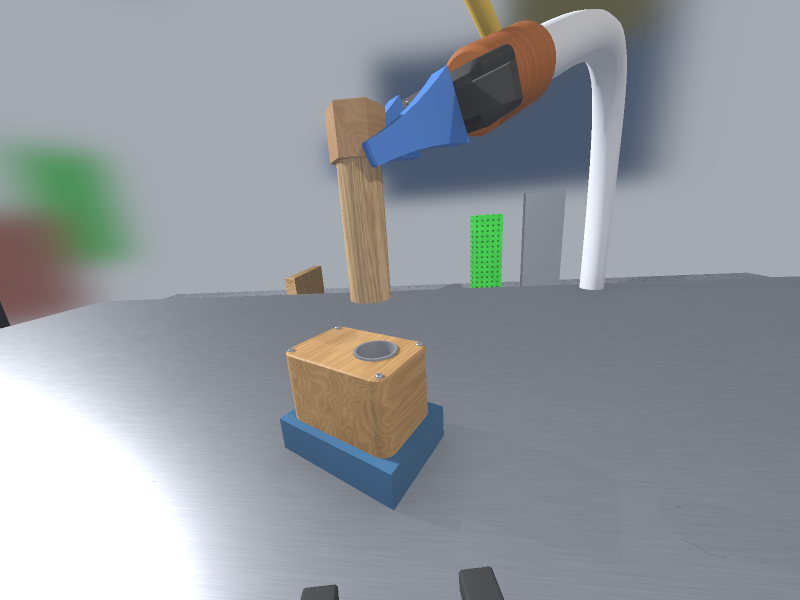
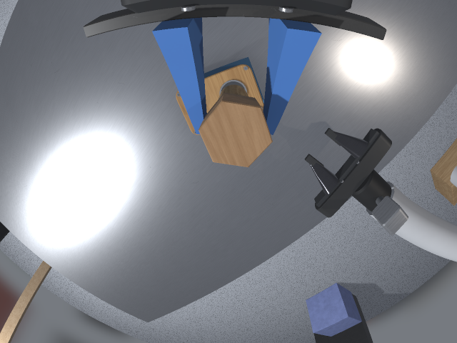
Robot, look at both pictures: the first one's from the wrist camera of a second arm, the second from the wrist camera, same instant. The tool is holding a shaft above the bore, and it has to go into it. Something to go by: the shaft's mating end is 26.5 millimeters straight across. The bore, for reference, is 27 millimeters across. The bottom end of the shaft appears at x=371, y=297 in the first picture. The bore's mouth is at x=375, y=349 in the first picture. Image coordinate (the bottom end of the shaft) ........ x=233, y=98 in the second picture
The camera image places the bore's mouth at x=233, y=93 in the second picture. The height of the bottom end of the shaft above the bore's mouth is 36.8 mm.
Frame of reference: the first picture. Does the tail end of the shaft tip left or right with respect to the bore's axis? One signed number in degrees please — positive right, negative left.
0.0

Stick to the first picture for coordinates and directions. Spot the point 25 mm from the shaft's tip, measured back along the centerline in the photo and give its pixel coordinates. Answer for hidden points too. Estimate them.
x=367, y=260

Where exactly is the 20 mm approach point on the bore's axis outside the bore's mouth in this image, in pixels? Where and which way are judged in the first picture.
x=373, y=321

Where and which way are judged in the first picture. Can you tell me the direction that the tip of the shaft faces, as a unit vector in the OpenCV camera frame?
[0.06, 0.97, 0.25]

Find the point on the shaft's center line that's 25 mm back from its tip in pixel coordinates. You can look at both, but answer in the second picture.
x=234, y=103

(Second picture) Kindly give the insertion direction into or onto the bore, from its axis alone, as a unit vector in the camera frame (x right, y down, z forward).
[0.01, -0.47, 0.88]

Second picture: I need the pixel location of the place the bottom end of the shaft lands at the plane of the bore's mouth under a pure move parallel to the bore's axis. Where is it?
x=233, y=93

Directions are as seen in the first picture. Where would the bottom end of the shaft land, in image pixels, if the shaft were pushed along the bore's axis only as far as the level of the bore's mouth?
x=375, y=349
